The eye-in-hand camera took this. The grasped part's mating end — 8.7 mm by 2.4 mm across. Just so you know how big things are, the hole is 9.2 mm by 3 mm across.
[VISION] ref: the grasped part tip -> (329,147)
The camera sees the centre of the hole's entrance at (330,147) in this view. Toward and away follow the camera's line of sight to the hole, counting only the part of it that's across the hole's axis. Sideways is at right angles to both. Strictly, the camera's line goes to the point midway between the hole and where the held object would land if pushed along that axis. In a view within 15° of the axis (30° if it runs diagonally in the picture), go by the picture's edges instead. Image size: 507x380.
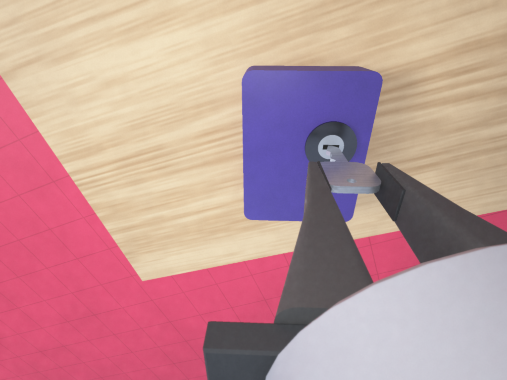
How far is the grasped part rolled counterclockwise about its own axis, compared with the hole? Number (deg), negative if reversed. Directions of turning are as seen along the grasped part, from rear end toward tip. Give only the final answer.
0
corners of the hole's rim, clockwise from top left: (323,144), (339,144), (338,149), (322,149)
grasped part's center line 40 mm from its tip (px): (348,179)
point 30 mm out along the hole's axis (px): (344,169)
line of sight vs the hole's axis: 24°
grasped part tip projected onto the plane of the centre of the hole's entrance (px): (329,147)
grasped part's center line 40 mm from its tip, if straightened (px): (348,179)
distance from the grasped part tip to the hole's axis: 0.7 mm
